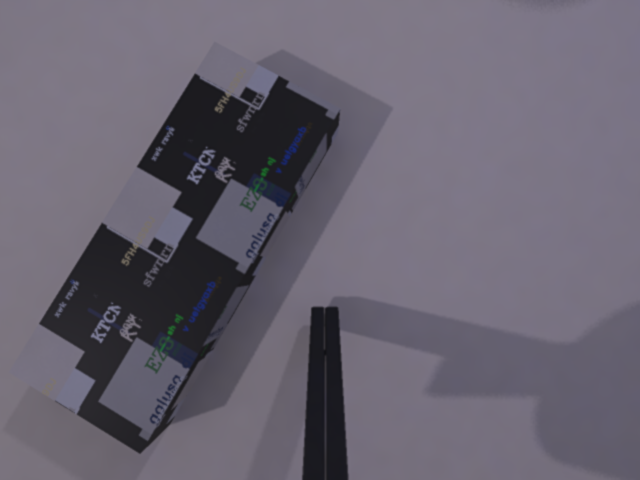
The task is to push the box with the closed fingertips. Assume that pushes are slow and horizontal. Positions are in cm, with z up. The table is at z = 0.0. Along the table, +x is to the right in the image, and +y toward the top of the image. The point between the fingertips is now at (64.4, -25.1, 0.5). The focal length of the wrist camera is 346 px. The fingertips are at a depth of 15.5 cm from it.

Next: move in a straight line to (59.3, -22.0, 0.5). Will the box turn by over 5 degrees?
No
